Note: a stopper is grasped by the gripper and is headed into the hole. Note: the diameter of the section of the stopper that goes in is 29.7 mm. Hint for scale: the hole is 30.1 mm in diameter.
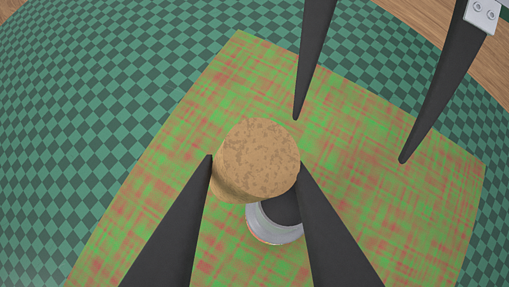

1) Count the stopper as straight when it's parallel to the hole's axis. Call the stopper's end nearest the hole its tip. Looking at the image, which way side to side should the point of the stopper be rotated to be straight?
Right
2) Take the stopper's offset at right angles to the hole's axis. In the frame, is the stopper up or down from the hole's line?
It's up from the line in the frame.
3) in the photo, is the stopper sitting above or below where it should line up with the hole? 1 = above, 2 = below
1
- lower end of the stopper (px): (232, 180)
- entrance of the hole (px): (288, 198)
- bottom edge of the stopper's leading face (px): (231, 203)
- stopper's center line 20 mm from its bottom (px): (245, 170)
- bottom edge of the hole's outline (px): (289, 226)
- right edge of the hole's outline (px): (315, 197)
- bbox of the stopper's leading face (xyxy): [208, 156, 254, 203]
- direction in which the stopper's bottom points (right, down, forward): [-0.34, 0.32, 0.88]
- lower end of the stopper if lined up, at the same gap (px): (291, 194)
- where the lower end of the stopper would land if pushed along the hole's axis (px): (233, 184)
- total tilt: 20 deg
